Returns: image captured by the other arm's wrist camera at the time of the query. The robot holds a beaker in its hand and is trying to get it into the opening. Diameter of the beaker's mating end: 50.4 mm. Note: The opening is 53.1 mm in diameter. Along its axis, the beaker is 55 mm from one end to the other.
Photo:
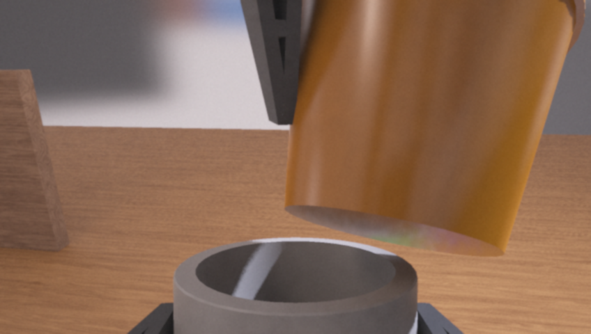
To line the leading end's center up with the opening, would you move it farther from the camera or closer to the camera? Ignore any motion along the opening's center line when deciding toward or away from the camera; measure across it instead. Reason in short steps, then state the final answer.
Leading end at (385, 232), opening at (295, 263)
Gap along the axis ≈ 11.2 mm
Pushed straight in, it lands at (385, 278)
Its miss has a component of 11.3 px closer to the camera
Scale that way ≈ 1.22 px/mm
Offset = 11.3 / 1.22 = 9.3 mm
=> farther

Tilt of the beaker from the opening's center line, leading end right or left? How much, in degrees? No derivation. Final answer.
11° left

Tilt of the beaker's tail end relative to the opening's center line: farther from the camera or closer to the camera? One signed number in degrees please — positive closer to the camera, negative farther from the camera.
-17

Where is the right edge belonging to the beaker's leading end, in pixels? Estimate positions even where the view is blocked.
(495, 256)

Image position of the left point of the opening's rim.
(202, 260)

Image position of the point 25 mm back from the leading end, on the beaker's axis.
(402, 136)

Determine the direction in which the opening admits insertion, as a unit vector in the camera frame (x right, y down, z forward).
[0.00, 1.00, 0.04]

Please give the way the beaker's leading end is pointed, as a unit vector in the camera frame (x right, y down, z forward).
[-0.23, 0.95, -0.23]

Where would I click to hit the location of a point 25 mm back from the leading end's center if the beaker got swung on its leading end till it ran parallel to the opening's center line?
(386, 128)
